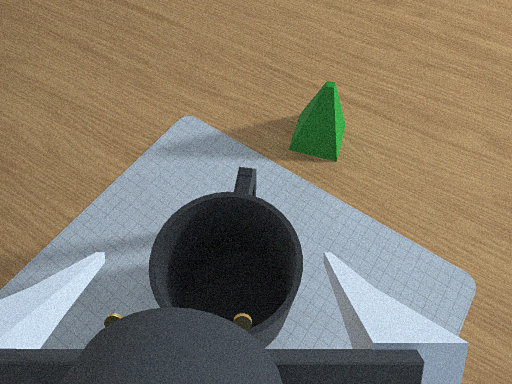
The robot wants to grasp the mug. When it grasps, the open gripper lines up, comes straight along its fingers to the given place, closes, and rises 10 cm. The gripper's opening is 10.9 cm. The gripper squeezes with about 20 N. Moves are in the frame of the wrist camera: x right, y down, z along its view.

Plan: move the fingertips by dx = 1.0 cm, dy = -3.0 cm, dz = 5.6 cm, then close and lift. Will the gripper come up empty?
Yes

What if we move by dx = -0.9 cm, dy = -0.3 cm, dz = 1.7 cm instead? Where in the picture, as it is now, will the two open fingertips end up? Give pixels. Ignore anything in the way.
[101, 244] and [301, 244]

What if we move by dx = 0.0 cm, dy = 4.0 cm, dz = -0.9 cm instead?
[96, 344] and [327, 345]

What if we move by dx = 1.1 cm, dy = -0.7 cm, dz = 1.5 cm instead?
[136, 238] and [338, 239]

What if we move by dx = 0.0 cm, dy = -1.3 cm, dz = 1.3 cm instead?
[115, 227] and [318, 227]

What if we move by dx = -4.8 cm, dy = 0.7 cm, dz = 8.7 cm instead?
[90, 243] and [236, 244]

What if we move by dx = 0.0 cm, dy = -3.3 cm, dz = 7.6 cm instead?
[150, 190] and [303, 191]

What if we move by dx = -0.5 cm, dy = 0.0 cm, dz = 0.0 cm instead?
[95, 256] and [314, 256]

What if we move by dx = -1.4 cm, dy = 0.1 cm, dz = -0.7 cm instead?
[68, 261] and [297, 261]
